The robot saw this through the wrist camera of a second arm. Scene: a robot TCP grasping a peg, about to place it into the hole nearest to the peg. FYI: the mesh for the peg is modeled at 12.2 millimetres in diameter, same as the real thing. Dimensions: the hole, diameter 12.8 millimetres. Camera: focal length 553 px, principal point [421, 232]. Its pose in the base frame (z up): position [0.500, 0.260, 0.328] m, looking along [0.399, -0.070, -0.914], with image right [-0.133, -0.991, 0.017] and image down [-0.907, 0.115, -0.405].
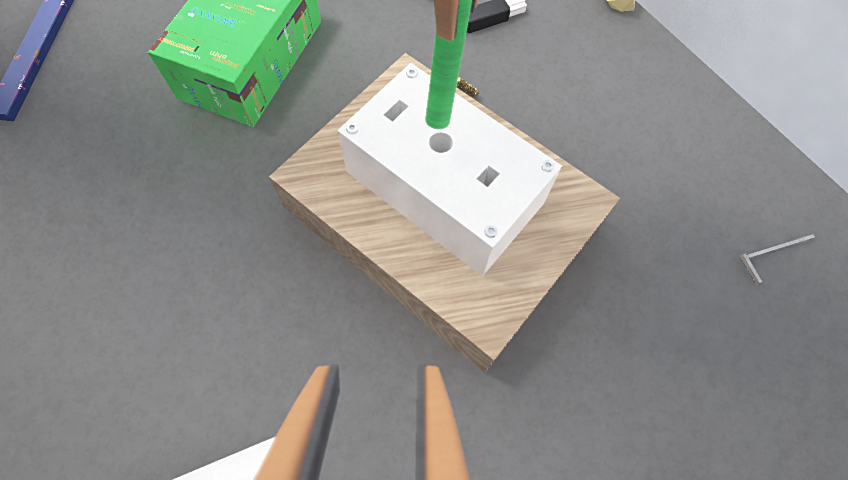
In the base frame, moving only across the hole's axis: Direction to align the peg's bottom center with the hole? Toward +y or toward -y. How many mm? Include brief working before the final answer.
Move to the right ≈ 2.6 mm, along [-0.21, -0.98, 0.00]
Move further from the camera ≈ 5.4 mm, along [0.98, -0.21, 0.00]
y: 2.6 × -0.98 + 5.4 × -0.21 = -3.7 mm
Final answer: -y, 3.7 mm

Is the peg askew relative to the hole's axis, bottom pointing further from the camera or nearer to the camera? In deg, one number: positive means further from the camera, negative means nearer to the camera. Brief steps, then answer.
Bottom at [437, 122]
30 mm back along its center line: [444, 73]
If it were straight, that would be at [440, 81]
The difference has a component of 9.0 px further from the camera
At about 1.87 px/mm, that's 9.0 / 1.87 = 4.8 mm
Its rear end leans asin(4.8 / 30) = 9° that way, so its bottom points nearer to the camera
Final answer: -9

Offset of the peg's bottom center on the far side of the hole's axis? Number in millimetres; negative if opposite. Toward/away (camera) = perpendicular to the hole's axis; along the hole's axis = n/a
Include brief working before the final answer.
Bottom at [437, 122], hole at [440, 142]
Gap along the axis ≈ 25.3 mm
Pushed straight in, it lands at [435, 150]
Its miss has a component of 8.9 px nearer to the camera
Scale that way ≈ 1.64 px/mm
Offset = 8.9 / 1.64 = 5.4 mm
Final answer: -5.4

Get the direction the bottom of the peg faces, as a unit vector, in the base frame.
[-0.15, 0.09, -0.99]

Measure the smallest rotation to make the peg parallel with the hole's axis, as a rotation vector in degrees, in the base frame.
[-5, -8, 0]

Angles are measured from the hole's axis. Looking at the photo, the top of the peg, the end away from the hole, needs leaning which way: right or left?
left

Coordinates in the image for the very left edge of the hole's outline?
[428, 141]

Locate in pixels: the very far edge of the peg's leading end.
[437, 115]

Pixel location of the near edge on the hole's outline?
[440, 152]

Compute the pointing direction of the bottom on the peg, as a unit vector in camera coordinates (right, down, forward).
[-0.08, 0.54, 0.84]

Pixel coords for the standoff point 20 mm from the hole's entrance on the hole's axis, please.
[442, 119]
